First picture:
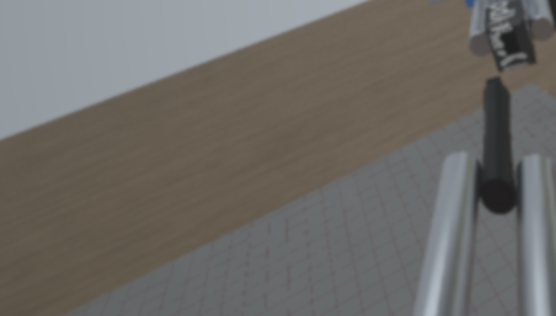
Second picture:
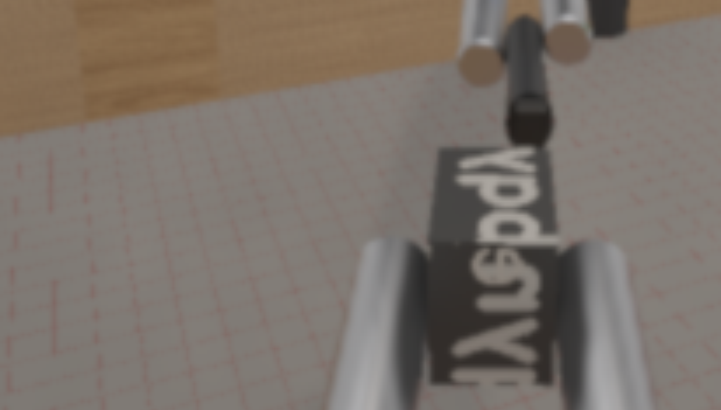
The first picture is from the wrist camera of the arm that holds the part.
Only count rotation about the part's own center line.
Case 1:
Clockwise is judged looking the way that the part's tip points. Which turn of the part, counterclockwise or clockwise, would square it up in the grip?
Clockwise
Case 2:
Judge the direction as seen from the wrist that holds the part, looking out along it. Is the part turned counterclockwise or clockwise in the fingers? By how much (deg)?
Counterclockwise, 18°
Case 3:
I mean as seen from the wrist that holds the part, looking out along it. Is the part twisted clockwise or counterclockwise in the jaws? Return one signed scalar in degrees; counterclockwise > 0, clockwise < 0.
18
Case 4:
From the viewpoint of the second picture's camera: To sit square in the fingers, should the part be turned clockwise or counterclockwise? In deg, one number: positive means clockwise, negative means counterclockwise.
-18
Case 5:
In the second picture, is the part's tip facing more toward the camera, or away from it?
Toward
